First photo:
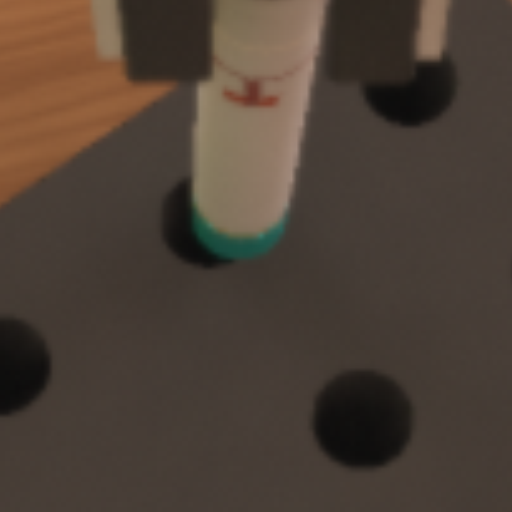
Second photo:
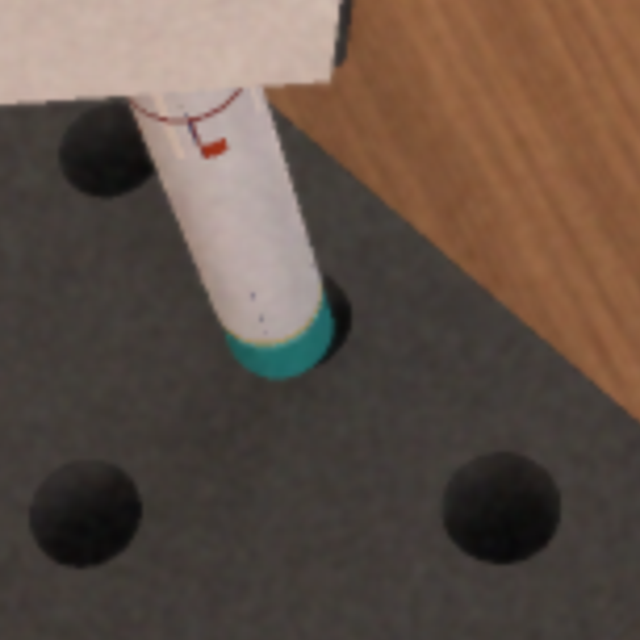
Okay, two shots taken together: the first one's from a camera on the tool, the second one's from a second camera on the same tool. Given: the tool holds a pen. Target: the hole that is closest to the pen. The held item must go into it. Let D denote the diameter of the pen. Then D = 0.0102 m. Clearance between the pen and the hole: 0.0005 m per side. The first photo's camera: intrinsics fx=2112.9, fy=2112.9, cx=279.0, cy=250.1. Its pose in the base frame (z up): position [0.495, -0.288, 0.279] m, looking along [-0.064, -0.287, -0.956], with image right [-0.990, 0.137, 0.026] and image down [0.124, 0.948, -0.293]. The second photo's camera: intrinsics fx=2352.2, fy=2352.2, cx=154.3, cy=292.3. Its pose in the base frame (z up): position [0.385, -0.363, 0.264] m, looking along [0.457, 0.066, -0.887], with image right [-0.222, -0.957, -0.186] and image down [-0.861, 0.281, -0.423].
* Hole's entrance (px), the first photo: (209, 219)
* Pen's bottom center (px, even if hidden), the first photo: (238, 217)
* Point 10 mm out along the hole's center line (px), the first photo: (208, 191)
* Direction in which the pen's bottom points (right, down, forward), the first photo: [-0.05, 0.29, 0.96]
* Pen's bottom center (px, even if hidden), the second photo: (281, 333)
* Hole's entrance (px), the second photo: (295, 319)
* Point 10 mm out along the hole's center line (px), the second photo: (281, 276)
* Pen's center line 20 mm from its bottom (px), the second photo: (250, 247)
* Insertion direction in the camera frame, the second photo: [0.19, 0.42, 0.89]
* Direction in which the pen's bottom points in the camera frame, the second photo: [0.18, 0.40, 0.90]
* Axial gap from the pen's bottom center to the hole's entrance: 4.5 mm
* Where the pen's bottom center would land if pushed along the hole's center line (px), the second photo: (287, 351)
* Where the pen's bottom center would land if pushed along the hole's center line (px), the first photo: (238, 230)
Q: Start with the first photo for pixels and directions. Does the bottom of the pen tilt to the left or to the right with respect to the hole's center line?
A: Left
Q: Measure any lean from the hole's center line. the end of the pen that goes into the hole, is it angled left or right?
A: left
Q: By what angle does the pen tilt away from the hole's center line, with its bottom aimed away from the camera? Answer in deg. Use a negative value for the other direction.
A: 0
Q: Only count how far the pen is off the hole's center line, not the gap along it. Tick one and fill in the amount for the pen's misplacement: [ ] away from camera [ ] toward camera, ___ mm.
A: Toward camera, 1.2 mm
